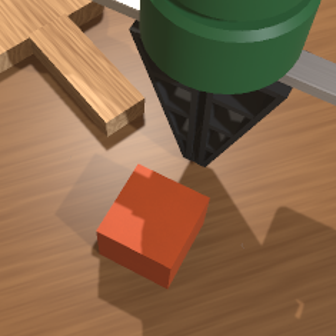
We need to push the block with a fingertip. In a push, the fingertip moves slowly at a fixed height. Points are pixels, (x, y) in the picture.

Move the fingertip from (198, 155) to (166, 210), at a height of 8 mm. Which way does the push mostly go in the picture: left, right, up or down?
down

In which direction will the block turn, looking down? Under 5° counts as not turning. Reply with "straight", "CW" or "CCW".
straight
